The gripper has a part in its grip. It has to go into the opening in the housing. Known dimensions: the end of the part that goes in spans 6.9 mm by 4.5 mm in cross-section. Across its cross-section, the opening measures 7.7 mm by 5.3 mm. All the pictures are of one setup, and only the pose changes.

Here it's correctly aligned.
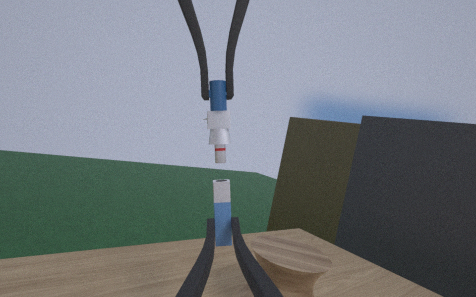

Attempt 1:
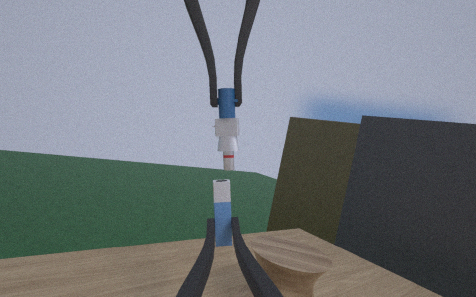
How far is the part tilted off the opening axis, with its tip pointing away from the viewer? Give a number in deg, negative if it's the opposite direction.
0
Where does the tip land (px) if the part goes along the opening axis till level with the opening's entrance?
(229, 180)
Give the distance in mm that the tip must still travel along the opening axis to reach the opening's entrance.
6.7 mm

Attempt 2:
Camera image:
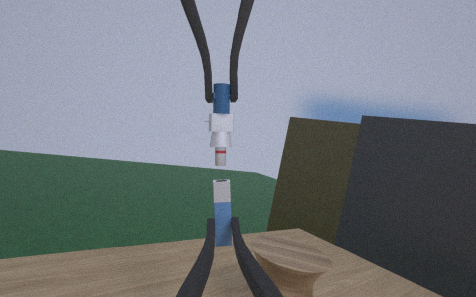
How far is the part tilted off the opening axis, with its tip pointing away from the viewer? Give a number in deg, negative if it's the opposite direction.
-1
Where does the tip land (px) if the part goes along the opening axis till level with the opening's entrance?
(221, 180)
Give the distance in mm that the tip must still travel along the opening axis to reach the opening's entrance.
9.7 mm

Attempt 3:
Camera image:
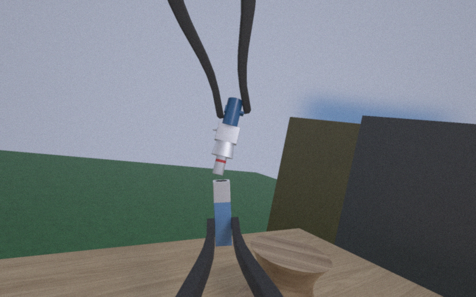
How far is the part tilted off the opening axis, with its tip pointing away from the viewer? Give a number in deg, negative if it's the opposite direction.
-13
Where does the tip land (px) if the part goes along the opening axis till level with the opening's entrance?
(217, 180)
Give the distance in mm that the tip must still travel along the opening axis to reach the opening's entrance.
4.1 mm
